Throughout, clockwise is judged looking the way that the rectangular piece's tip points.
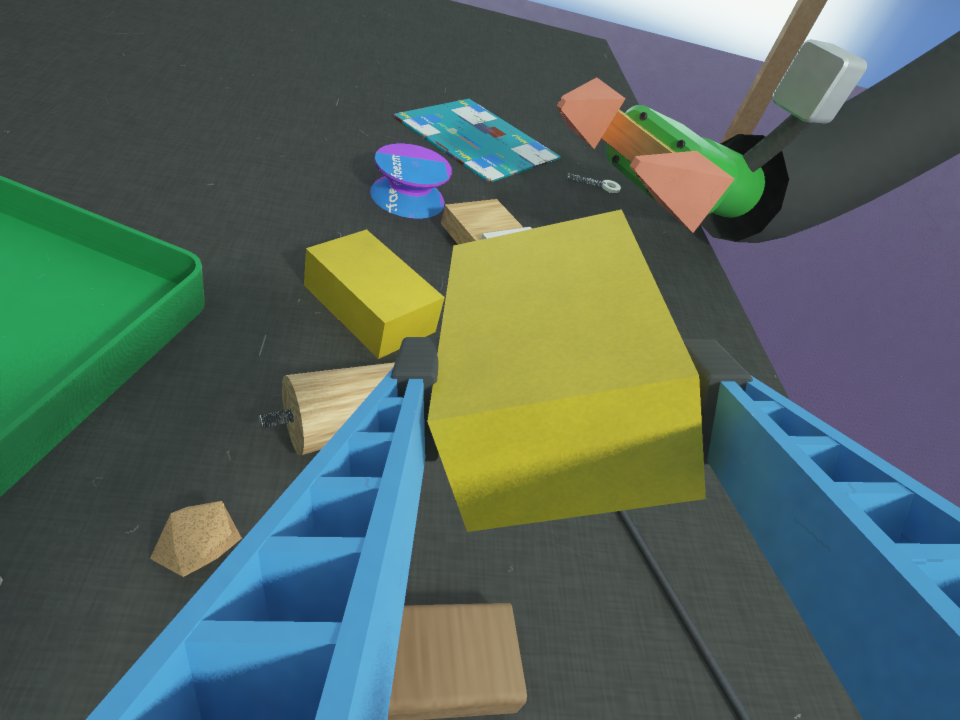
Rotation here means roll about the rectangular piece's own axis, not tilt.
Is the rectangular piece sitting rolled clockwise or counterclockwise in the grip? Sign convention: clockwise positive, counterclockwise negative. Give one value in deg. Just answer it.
-14
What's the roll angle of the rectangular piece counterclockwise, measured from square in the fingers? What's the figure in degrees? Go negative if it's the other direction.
14
